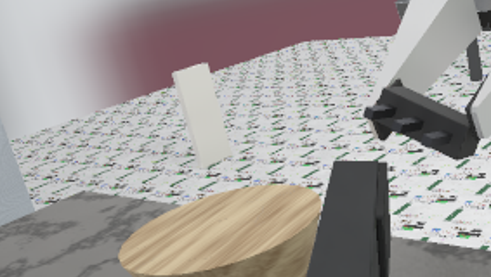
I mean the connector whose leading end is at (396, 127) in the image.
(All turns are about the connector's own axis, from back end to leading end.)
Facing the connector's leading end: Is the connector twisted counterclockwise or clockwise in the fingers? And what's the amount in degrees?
25° clockwise
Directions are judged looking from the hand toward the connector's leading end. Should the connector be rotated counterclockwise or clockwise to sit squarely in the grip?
clockwise
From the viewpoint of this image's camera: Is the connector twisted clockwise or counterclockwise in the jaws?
clockwise
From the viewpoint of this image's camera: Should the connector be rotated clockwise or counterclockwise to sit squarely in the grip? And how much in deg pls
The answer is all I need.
25° counterclockwise
